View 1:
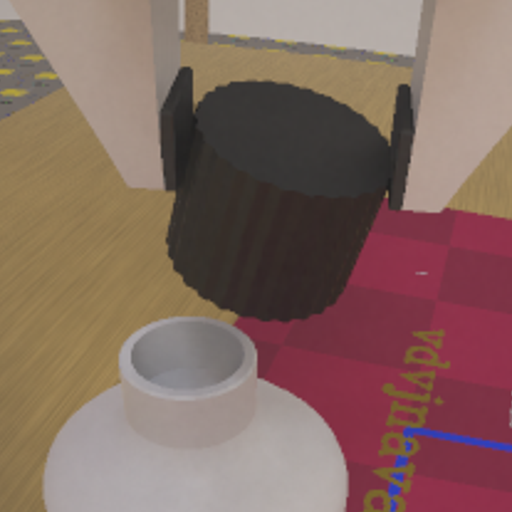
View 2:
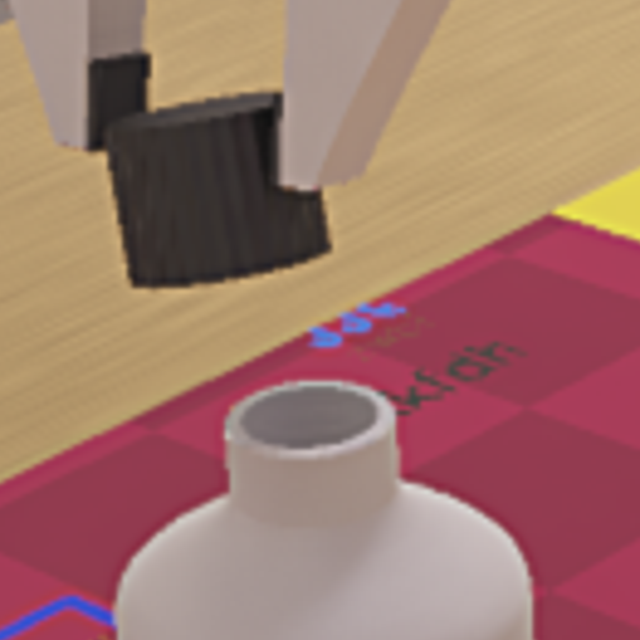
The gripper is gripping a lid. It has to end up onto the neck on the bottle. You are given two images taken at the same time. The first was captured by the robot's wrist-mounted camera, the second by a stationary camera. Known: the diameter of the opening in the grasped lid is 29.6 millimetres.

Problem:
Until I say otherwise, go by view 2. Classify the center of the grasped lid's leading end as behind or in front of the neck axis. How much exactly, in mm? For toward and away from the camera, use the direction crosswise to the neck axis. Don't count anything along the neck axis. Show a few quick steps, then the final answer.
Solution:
View 2: bottom at (230, 266), neck at (309, 416)
View 1: bottom at (257, 254), neck at (187, 353)
Let g be the gap along the axis, d the offset away from view 2's camera, and s the offset to the right in view 2
s ≈ -11.0 mm
In view 2 it looks 25.5 mm out along the axis: 0.9 g + 0.44 d = 25.5
In view 1 it looks 17.3 mm out along the axis: 0.8 g - 0.55 d - 0.23 s = 17.3
Solving: g = 24.2 mm, d = 8.4 mm
Final answer: 8.4 mm behind
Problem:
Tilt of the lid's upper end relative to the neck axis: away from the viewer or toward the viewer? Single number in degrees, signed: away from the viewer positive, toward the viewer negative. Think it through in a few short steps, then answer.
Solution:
If it were straight, the lid would be seen about 66° from end-on
It's seen about 82° from end-on
Its upper end leans 82 - 66 = 16° away from the viewer, so its bottom points toward the viewer
Final answer: 16
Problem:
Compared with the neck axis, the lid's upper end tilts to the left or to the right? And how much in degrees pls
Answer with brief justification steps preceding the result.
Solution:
Bottom at (230, 266)
20 mm back along its center line: (209, 146)
If it were straight, that would be at (221, 153)
The difference has a component of 12.0 px to the left
At about 6.16 px/mm, that's 12.0 / 6.16 = 1.9 mm
Its upper end leans asin(1.9 / 20) = 5° that way, so its bottom points to the right
Final answer: 5 degrees left
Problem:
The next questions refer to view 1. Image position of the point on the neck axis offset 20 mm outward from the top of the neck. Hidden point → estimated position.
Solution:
(184, 266)
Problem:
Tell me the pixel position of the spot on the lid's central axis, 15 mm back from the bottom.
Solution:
(279, 188)
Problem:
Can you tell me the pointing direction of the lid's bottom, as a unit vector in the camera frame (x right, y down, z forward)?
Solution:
[-0.31, 0.74, 0.60]
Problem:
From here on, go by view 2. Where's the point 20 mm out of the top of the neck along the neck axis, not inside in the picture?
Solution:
(301, 306)
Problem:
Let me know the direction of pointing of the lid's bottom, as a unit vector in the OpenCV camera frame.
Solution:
[0.17, 0.98, 0.12]
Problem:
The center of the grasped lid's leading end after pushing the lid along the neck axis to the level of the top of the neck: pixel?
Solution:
(241, 399)
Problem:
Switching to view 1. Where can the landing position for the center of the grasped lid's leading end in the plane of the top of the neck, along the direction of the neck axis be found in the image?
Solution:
(255, 361)
